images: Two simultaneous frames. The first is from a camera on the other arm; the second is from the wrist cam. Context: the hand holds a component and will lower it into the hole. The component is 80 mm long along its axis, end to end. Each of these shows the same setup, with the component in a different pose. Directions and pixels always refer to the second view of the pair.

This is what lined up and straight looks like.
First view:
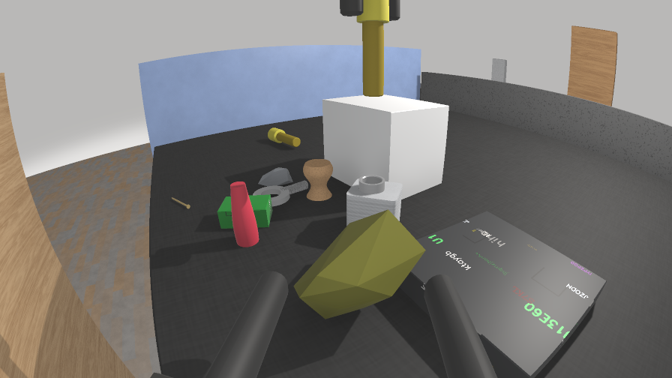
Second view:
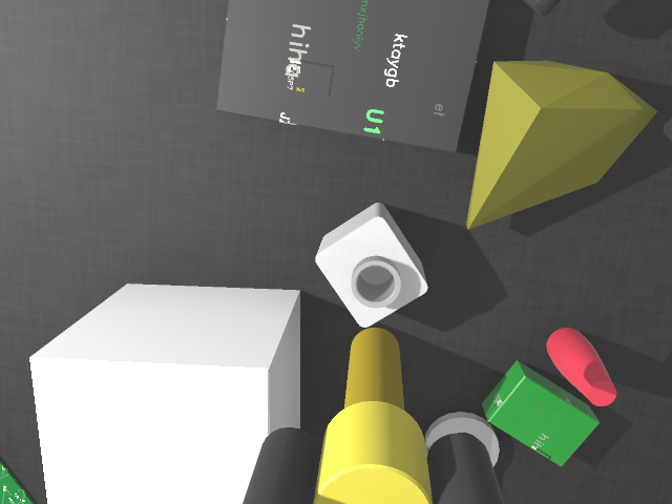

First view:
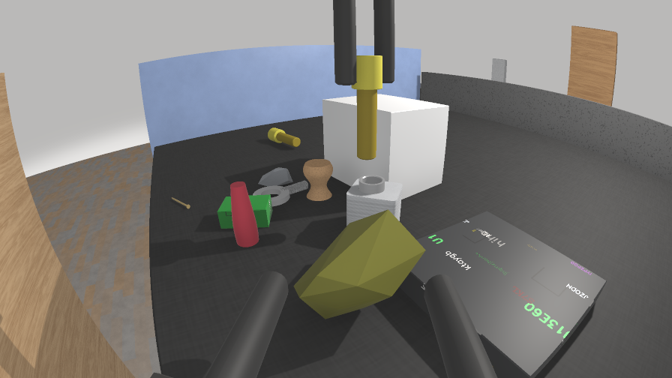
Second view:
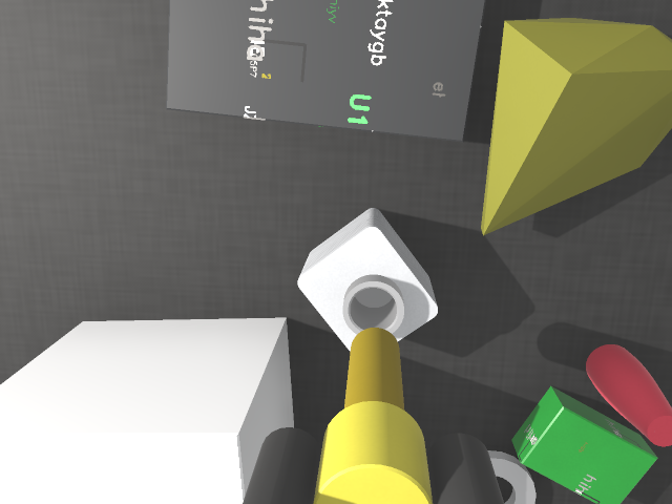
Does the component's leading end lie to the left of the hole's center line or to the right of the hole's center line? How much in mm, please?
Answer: 0.8 mm right
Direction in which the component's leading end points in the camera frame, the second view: [0.07, -0.26, 0.96]
